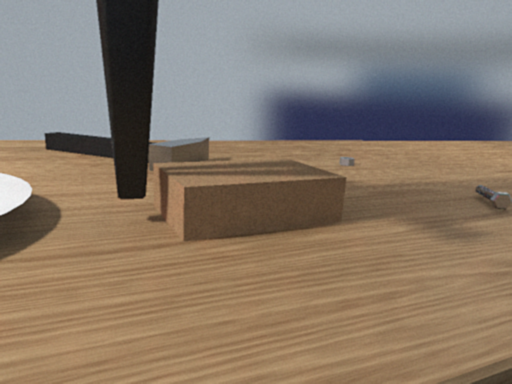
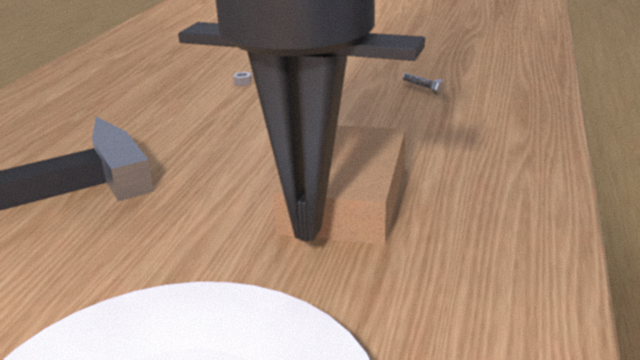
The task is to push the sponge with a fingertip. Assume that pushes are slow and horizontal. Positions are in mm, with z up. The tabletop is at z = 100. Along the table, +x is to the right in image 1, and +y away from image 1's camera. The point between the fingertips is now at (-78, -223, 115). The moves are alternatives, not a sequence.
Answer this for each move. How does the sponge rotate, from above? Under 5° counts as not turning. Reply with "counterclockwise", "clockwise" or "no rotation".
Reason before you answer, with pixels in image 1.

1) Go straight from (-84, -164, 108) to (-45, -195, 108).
Center of mass: (246, 192)
Path: (149, 184) to (194, 198)
Looking along the push, its line passes 20 mm right of the center of mass.
Pushing on the right turns it counterclockwise.
Answer: counterclockwise

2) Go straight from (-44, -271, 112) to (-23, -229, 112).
Center of mass: (246, 192)
Path: (172, 231) to (222, 208)
Looking along the push, its line passes 2 mm right of the center of mass.
The fingertip meets that side 53° from head-on, so it slides along it, and the force ends up left of the center of mass.
That turns it clockwise.
Answer: clockwise

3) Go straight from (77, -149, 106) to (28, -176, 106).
Center of mass: (246, 192)
Path: (357, 193) to (299, 199)
The line of the push goes through the center of mass.
That leaves almost no lever to turn it.
Answer: no rotation

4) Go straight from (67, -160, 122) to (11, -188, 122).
Center of mass: (246, 192)
Path: (350, 175) to (278, 180)
Looking along the push, its line passes 1 mm left of the center of mass.
That leaves almost no lever to turn it.
Answer: no rotation

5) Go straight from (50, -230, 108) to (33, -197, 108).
Center of mass: (246, 192)
Path: (346, 222) to (311, 205)
Looking along the push, its line passes 39 mm right of the center of mass.
Pushing on the right turns it counterclockwise.
Answer: counterclockwise
